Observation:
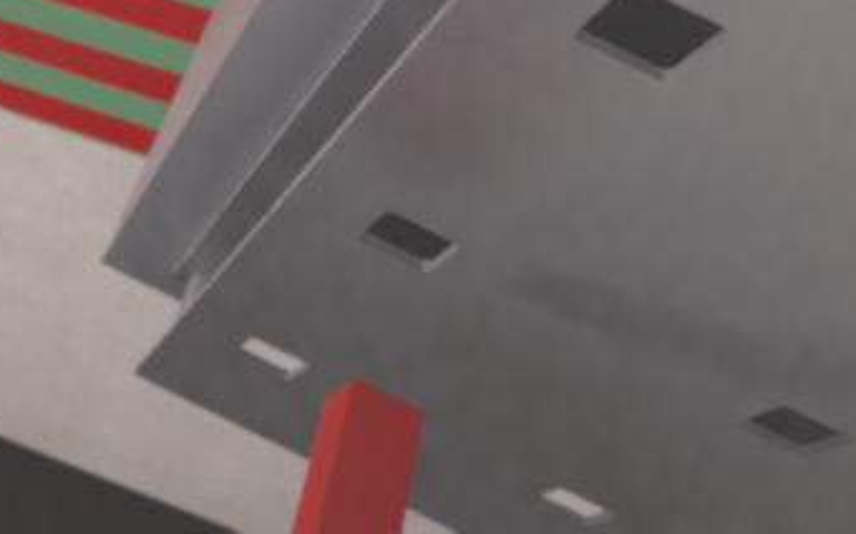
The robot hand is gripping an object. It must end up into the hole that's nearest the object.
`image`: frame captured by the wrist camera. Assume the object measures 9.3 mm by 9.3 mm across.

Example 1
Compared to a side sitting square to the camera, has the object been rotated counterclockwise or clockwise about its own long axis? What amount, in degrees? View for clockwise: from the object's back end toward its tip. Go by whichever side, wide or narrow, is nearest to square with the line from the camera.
Clockwise, 18 deg
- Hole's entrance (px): [407, 242]
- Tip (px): [375, 401]
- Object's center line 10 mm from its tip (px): [353, 495]
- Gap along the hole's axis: 20.0 mm
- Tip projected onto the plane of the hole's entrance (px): [412, 243]
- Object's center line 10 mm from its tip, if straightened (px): [353, 495]
